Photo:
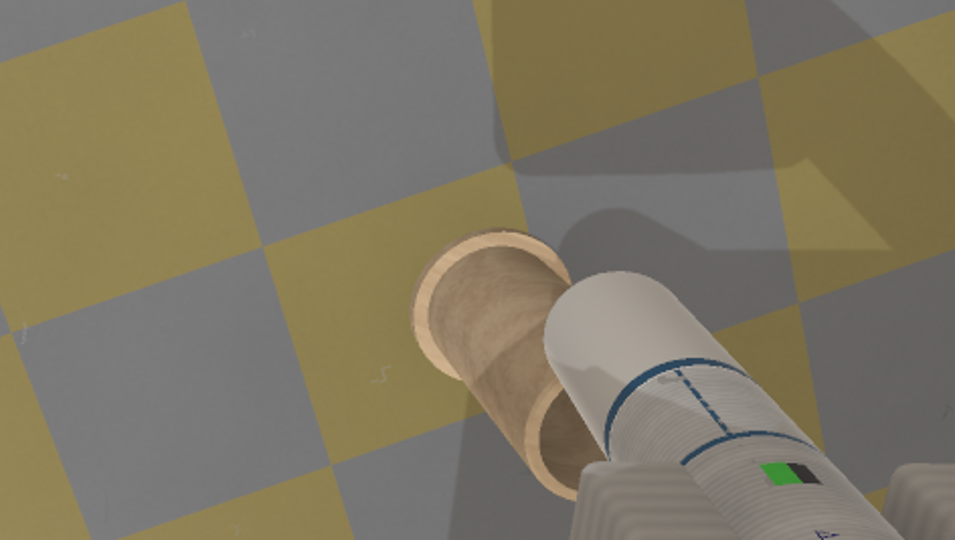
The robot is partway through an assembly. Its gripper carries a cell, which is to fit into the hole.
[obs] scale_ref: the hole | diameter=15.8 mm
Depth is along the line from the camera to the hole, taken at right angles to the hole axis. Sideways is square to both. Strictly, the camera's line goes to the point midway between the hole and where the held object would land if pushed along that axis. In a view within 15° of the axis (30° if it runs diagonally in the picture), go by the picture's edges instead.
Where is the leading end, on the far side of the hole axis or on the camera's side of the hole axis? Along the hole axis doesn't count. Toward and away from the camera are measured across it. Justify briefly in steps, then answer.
Leading end at x=613, y=334, hole at x=606, y=431
Gap along the axis ≈ 5.9 mm
Pushed straight in, it lands at x=585, y=308
Its miss has a component of 105.7 px towards the camera
Scale that way ≈ 7.77 px/mm
Offset = 105.7 / 7.77 = 13.6 mm
Answer: Camera's side
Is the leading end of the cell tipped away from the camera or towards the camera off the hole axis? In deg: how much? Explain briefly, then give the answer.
If it were straight, the cell would be seen about 39° from end-on
It's seen about 32° from end-on
Its back end leans 39 - 32 = 7° towards the camera, so its leading end points away from the camera
Answer: Away, 7 degrees
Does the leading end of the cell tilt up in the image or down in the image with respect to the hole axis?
Up
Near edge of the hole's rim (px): x=563, y=389
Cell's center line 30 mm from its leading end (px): x=752, y=516
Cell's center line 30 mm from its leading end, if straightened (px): x=818, y=519
